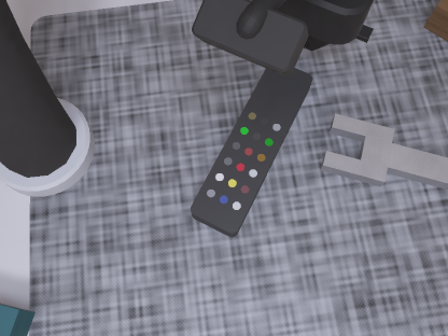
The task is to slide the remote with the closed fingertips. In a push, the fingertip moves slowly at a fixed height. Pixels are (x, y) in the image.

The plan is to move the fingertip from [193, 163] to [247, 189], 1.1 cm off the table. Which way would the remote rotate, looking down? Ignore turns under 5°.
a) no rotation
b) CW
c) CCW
c
